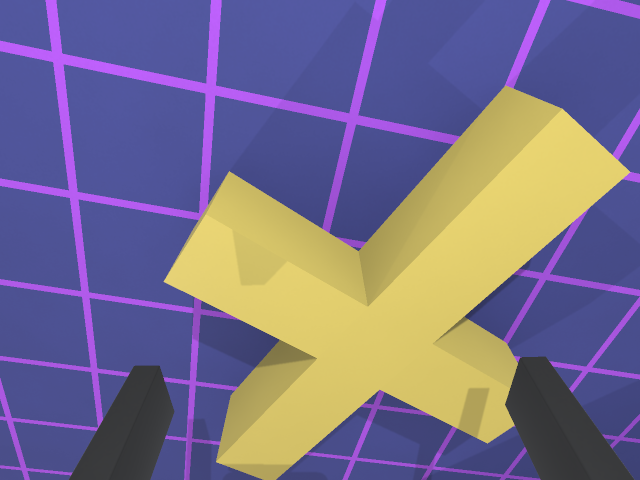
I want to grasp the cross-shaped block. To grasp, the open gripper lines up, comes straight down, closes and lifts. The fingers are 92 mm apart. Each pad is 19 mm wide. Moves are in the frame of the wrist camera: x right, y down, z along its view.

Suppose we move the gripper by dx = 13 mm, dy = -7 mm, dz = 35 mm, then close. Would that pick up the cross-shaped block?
Yes
